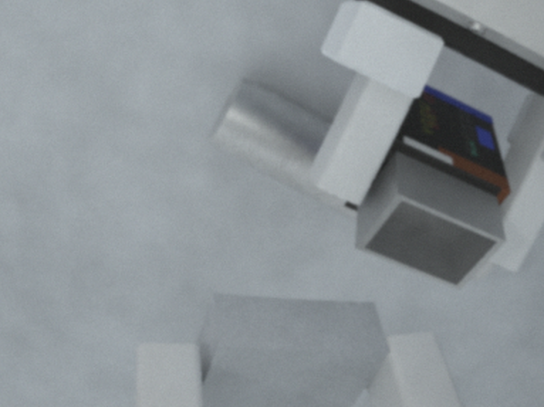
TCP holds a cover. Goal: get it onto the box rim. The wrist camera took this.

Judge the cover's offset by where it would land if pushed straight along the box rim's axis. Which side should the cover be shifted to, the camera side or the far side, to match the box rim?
The camera side, 4.3 mm.

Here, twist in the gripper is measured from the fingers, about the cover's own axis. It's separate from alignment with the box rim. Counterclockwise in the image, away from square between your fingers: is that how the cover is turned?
No

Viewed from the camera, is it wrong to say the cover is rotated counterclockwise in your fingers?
Yes

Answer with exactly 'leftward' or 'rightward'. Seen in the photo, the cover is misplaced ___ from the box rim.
leftward

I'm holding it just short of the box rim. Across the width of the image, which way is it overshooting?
To the left.

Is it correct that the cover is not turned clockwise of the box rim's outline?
Yes

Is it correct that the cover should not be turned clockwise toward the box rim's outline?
No

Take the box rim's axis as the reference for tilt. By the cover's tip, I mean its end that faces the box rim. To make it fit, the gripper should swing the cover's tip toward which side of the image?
Right

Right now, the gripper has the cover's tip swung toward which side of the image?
Left
